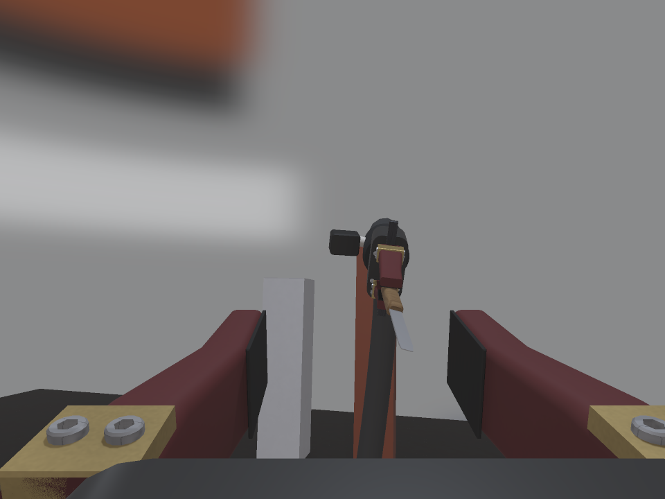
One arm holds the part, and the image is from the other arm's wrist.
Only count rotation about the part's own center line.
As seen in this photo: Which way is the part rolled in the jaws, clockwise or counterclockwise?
clockwise
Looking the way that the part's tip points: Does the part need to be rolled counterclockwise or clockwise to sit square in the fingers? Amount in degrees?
10.4° clockwise
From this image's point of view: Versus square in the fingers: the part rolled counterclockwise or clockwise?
clockwise
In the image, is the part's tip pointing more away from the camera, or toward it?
toward
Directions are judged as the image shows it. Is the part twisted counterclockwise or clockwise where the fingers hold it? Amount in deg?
10.4° clockwise
